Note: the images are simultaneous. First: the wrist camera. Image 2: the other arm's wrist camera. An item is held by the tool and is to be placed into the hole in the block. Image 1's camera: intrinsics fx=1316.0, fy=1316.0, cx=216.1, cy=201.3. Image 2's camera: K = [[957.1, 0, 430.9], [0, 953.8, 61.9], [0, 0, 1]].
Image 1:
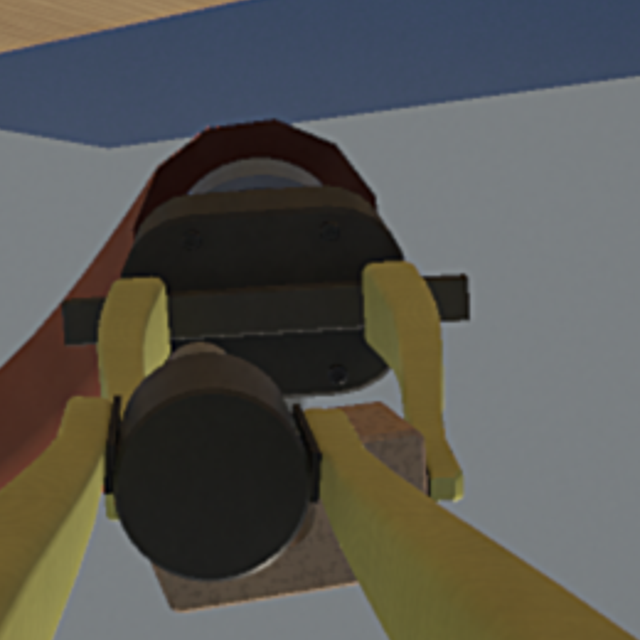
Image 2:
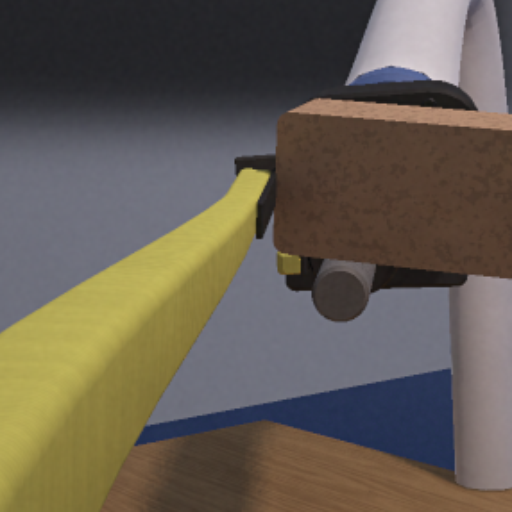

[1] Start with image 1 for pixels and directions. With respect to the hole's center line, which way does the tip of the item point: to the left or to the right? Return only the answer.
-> right

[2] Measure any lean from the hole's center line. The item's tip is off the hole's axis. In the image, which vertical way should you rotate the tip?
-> Up

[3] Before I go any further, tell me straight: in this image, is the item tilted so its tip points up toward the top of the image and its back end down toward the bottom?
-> No

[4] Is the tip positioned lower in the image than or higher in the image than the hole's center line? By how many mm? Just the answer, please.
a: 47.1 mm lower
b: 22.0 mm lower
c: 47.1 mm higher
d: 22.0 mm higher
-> d

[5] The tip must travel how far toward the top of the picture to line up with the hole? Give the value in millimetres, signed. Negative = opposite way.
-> -22.0

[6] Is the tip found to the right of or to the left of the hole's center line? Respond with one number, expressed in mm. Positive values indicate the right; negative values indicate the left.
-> -12.6

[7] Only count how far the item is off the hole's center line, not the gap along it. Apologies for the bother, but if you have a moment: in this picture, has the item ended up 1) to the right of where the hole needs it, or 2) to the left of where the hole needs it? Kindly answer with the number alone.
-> 2

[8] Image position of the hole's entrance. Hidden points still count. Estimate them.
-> (280, 514)

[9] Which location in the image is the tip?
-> (199, 378)

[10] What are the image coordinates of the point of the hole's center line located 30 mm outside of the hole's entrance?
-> (344, 601)

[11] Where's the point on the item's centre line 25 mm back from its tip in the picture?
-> (204, 422)

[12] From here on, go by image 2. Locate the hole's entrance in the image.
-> (403, 180)

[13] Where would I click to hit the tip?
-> (340, 295)

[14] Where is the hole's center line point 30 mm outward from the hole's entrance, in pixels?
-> (434, 146)

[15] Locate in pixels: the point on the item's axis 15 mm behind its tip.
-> (347, 272)

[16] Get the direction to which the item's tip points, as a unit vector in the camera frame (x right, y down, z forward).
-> [0.00, 0.05, -1.00]

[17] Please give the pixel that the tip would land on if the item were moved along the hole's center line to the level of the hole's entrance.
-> (335, 301)

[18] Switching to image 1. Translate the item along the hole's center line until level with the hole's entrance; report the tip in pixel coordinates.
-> (194, 372)

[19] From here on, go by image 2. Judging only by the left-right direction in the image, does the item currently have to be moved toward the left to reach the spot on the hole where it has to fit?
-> No

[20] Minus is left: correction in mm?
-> 12.3 mm

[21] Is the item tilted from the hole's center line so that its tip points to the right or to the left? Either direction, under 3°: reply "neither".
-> right

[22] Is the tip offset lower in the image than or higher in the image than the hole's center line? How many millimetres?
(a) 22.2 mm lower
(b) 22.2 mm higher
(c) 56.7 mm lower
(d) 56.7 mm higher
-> a

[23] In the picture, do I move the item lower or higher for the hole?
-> Move it higher in the picture.
